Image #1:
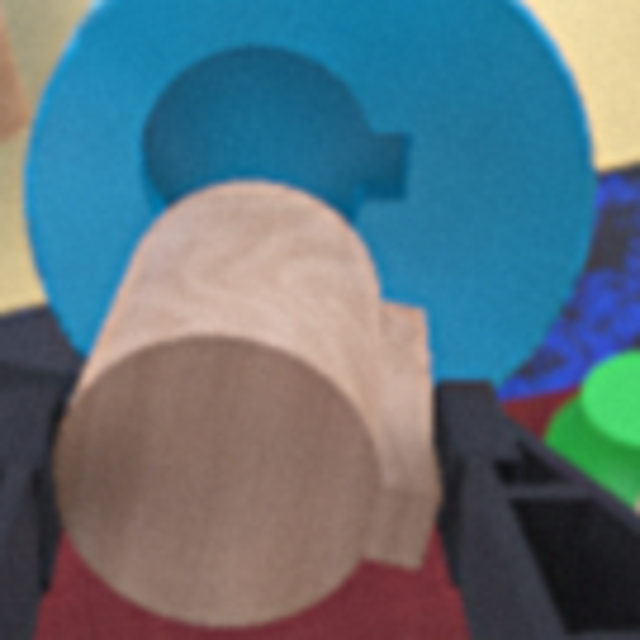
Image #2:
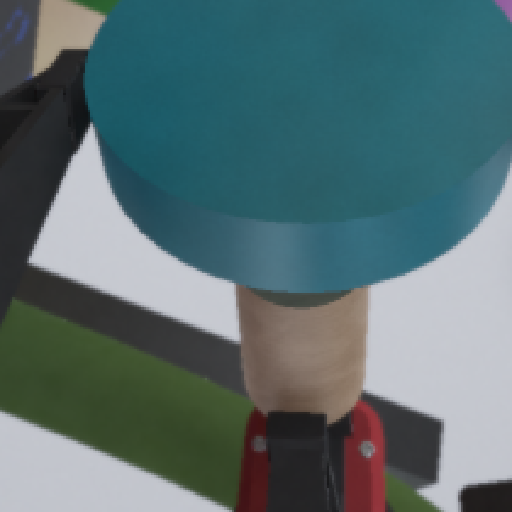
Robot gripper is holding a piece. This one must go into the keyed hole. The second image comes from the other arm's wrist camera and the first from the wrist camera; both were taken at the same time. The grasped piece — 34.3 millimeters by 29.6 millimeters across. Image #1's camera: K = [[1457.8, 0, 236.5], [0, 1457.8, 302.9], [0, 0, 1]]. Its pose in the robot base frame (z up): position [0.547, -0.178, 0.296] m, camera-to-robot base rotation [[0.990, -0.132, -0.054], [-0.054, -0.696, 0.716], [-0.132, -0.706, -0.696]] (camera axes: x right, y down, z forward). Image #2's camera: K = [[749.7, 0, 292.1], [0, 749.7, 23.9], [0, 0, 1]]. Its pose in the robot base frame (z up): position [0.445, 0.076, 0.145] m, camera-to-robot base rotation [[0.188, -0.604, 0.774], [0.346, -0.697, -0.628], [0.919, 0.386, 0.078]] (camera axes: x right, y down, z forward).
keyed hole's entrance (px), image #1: (256, 162)
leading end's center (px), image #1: (252, 303)
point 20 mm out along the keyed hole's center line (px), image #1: (258, 210)
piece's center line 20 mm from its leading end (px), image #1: (238, 376)
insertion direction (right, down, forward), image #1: [0.00, -0.38, 0.92]
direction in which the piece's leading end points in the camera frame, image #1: [0.08, -0.38, 0.92]
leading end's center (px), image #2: (301, 248)
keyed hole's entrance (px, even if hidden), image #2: (340, 145)
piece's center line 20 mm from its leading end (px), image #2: (303, 308)
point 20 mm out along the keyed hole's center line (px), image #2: (338, 213)
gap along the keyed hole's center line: 30.8 mm
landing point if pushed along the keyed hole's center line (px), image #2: (299, 148)
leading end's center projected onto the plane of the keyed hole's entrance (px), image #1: (250, 216)
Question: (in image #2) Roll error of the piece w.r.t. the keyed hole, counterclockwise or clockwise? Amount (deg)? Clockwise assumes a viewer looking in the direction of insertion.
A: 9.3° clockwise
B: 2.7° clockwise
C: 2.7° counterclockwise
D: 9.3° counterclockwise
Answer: A
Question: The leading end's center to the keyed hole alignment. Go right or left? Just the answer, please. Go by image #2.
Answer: right
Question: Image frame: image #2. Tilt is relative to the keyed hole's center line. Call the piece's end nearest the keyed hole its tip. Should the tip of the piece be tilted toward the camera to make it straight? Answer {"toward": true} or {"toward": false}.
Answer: {"toward": true}
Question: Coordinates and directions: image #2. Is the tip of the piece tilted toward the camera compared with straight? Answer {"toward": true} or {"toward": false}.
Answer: {"toward": false}
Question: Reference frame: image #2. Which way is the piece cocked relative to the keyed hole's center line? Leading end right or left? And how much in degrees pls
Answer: 0.3° left
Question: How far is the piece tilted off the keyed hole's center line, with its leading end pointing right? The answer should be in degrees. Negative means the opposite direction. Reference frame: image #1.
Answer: 4.8
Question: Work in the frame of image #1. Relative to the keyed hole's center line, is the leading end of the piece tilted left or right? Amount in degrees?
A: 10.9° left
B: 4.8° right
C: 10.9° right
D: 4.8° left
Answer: B
